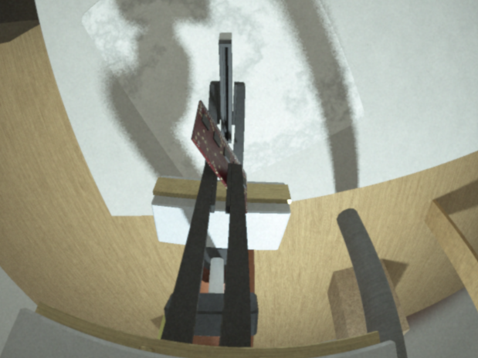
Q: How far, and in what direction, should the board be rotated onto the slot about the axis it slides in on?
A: 25.2 degrees clockwise
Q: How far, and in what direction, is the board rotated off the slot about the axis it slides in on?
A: 25.2 degrees counterclockwise
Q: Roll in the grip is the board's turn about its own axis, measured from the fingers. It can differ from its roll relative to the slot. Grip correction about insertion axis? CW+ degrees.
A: +27.7°
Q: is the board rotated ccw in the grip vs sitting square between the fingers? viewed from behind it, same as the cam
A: yes
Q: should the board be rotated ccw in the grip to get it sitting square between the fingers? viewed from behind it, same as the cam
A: no
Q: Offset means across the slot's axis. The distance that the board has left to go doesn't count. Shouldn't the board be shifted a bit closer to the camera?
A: Yes
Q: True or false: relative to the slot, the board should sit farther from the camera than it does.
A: False
